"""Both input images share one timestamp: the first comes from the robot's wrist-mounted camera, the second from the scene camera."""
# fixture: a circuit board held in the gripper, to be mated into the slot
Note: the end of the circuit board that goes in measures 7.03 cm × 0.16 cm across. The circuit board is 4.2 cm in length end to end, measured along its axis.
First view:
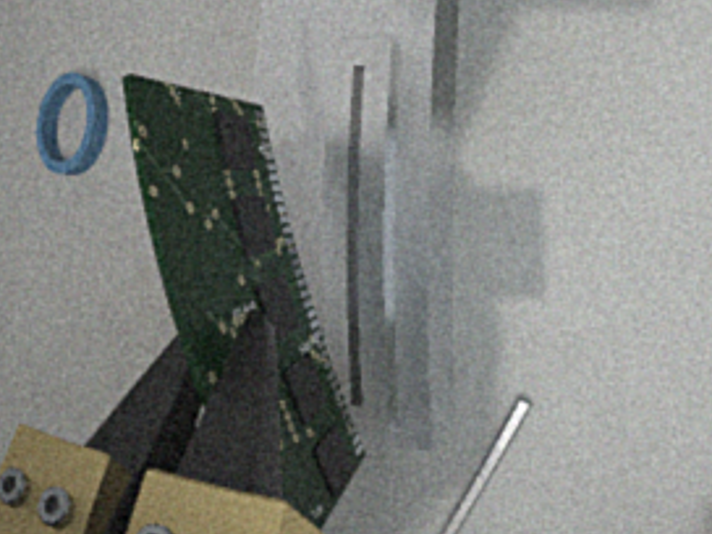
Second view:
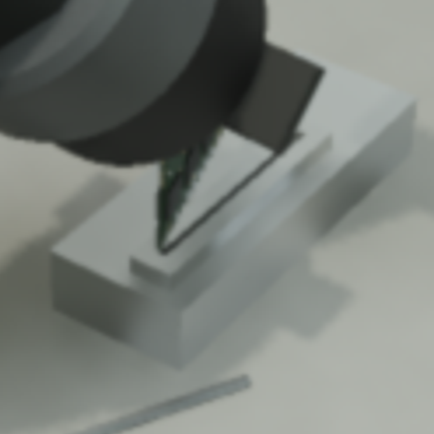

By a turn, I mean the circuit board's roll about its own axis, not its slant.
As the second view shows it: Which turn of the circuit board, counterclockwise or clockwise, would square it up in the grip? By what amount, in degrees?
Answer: Clockwise, 15°

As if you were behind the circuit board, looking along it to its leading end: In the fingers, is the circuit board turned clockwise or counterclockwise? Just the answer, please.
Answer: Counterclockwise

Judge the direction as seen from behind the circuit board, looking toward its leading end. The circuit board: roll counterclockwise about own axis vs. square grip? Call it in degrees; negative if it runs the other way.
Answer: 15
